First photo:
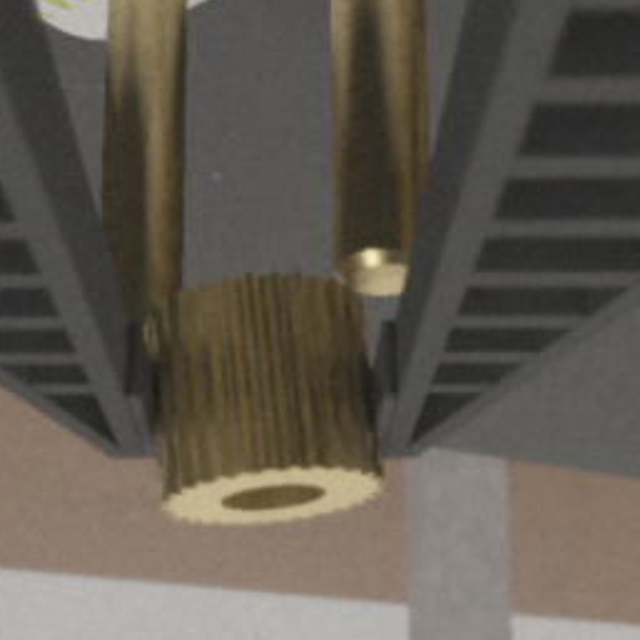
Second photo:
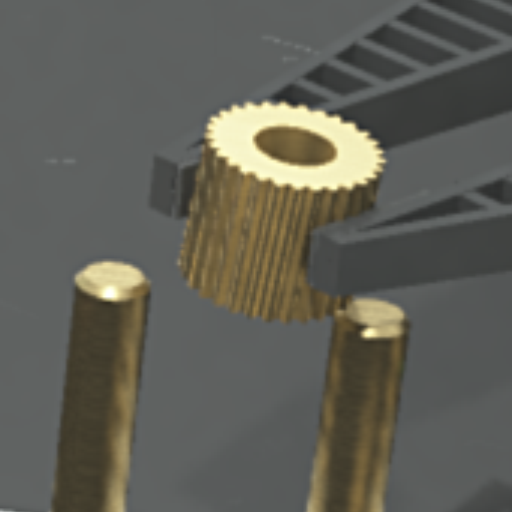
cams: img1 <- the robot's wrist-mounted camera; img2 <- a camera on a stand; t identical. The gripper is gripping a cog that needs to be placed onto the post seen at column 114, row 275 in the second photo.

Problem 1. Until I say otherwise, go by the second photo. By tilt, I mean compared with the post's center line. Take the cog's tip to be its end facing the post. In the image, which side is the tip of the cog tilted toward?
Left

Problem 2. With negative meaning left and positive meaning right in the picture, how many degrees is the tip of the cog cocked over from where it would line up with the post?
-4°

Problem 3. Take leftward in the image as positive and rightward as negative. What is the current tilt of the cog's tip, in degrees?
4°

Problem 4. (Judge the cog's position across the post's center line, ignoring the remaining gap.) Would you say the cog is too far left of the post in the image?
No

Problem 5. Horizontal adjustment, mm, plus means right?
-22.7 mm

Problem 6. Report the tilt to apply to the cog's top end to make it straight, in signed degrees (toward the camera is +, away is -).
-4°
